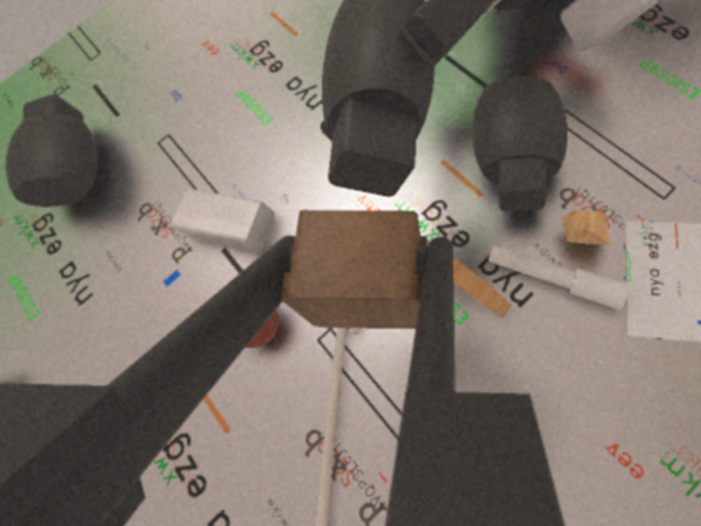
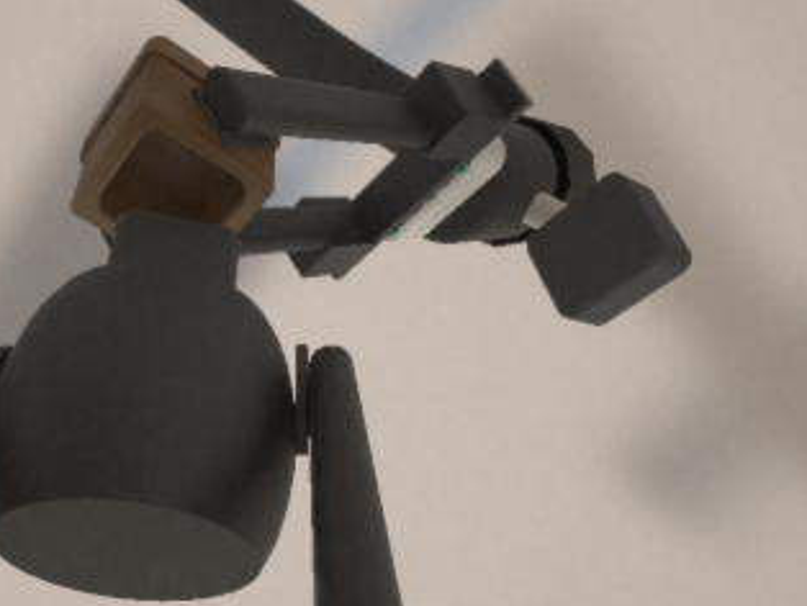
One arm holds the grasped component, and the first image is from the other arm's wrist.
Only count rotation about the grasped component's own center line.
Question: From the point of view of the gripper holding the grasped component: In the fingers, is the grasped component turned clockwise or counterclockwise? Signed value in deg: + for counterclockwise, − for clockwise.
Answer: -14
